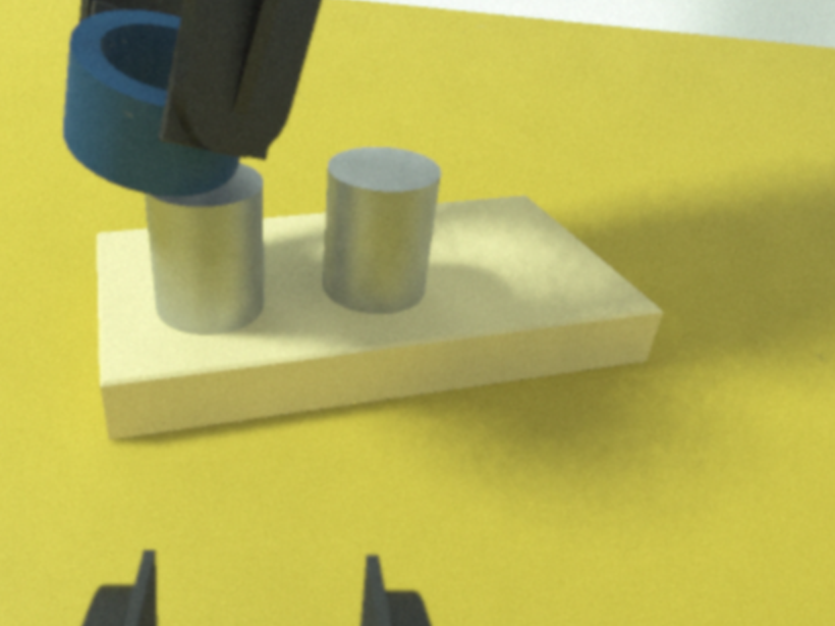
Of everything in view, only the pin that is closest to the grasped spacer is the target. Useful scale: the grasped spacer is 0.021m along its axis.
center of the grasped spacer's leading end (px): [153, 142]
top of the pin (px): [203, 181]
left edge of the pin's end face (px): [143, 184]
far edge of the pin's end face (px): [200, 158]
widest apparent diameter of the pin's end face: 120 px
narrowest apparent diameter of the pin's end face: 49 px
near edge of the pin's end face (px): [207, 207]
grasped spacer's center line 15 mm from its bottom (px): [164, 81]
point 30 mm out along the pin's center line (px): [196, 37]
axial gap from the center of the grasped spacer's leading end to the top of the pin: 6.0 mm
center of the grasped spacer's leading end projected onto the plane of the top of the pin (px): [156, 168]
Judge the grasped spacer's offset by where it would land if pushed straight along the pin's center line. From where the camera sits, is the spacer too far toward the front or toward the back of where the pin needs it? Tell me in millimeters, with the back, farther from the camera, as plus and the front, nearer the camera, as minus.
+8.2 mm
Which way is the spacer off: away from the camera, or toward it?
away
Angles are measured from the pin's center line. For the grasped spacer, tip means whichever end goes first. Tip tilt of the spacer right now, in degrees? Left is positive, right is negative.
+13°
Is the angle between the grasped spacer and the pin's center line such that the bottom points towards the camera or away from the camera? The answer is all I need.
away
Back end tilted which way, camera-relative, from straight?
Toward the camera.
